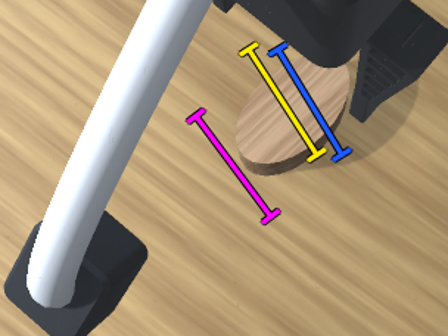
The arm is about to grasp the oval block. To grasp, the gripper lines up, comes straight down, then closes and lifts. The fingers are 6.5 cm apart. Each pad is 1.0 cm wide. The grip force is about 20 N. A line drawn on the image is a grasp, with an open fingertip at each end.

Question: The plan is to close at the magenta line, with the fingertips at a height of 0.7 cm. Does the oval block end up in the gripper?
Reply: No
